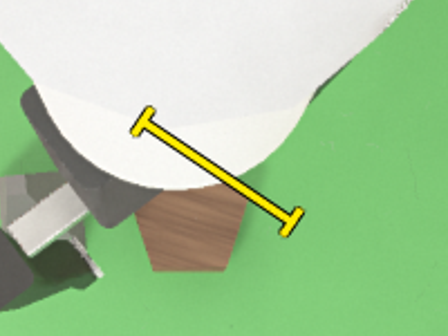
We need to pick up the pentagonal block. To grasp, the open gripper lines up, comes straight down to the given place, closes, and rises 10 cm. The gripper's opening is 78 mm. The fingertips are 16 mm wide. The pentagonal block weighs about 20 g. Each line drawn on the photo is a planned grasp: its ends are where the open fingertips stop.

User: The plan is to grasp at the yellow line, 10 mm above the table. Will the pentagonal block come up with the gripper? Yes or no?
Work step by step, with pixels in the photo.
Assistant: Open fingertips: [142, 121] and [291, 222]
Way in: clear.
The fingers overlap it by 10 mm from their tips.
Width at the pads: 33 mm
Once gripped, the pads press on it about 20° from head-on.
Weight: about 20 g
Center of mass: [188, 220], 20 mm horizontally from the middle of where it's gripped
The pads can hold that.
Answer: Yes
